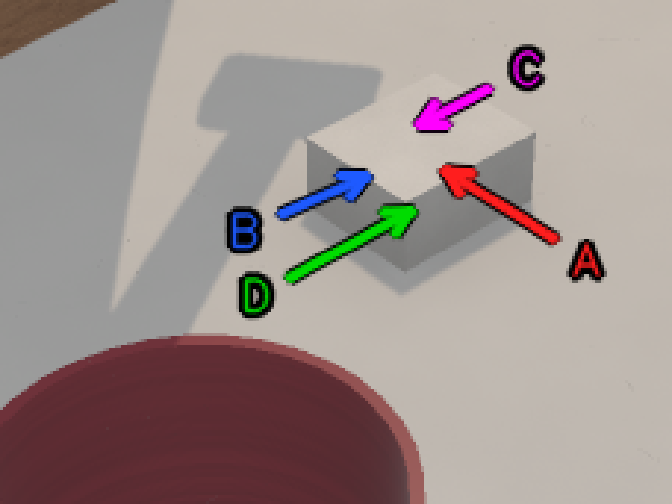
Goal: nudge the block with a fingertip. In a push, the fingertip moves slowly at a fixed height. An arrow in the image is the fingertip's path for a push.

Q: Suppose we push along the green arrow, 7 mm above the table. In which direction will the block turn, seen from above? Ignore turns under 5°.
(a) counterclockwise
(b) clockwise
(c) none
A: a
